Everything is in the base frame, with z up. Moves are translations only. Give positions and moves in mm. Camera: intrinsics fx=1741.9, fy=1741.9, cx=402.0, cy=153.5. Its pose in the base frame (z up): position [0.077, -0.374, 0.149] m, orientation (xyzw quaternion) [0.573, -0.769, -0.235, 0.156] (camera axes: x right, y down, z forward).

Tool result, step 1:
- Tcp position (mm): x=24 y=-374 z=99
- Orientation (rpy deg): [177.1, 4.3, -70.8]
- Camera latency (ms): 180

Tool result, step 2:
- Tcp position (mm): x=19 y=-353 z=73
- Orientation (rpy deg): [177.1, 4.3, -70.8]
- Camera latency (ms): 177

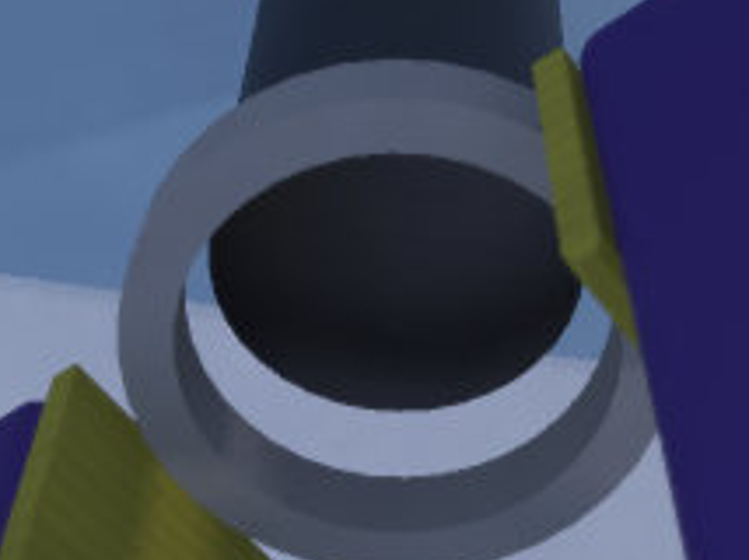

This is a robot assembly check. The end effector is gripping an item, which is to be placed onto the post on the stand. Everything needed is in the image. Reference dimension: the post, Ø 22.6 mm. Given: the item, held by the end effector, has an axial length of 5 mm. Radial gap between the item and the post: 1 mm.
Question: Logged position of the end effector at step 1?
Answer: x=24 y=-374 z=99
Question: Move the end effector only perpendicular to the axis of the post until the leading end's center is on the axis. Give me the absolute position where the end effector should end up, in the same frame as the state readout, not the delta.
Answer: x=18 y=-352 z=73
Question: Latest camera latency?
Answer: 177 ms
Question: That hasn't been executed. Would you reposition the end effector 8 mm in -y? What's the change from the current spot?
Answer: x=0 y=-8 z=0
